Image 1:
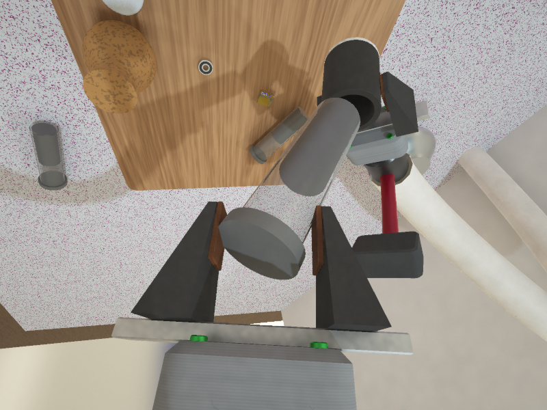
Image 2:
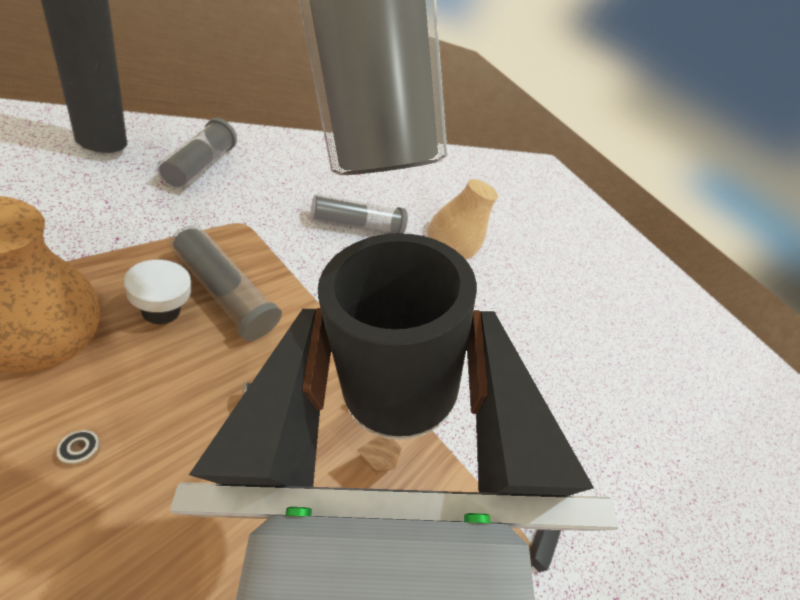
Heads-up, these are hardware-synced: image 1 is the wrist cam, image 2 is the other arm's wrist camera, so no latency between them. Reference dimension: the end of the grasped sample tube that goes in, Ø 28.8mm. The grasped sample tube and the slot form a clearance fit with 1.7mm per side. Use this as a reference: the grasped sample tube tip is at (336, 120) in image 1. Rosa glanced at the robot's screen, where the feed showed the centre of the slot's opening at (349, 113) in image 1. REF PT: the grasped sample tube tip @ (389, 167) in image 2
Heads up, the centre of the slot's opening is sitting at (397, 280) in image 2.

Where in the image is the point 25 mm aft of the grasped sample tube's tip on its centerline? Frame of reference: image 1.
(323, 141)
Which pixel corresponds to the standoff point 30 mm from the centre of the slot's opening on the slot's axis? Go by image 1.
(349, 148)
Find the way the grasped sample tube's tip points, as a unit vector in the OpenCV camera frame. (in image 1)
[0.43, -0.68, 0.59]
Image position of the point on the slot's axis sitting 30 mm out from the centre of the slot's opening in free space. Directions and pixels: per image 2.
(393, 170)
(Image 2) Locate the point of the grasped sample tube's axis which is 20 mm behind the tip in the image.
(377, 74)
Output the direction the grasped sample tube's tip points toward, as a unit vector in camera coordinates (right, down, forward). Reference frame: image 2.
[0.13, 0.91, 0.39]
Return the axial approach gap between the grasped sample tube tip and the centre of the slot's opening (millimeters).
21.1
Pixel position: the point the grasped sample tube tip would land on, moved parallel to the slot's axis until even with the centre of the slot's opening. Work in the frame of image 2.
(392, 235)
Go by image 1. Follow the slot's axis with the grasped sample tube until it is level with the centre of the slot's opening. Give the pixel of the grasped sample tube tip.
(337, 94)
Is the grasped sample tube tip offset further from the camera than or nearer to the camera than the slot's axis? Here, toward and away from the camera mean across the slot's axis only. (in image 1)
Nearer
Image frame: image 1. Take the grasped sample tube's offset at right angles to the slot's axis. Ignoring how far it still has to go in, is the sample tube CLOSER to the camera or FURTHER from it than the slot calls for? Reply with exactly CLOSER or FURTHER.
CLOSER
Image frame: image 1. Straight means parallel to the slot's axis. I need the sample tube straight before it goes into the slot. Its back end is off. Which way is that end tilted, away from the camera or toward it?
Toward the camera.
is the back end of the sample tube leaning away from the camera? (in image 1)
no
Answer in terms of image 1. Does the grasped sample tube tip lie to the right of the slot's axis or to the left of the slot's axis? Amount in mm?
8.2 mm left
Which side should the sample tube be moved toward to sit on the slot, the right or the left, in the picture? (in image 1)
right
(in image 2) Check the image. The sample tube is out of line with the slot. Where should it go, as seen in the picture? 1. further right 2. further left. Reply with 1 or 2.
1
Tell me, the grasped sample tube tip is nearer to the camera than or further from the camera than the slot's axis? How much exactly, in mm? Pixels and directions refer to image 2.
18.6 mm further
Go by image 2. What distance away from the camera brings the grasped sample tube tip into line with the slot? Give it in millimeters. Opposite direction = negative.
-18.6
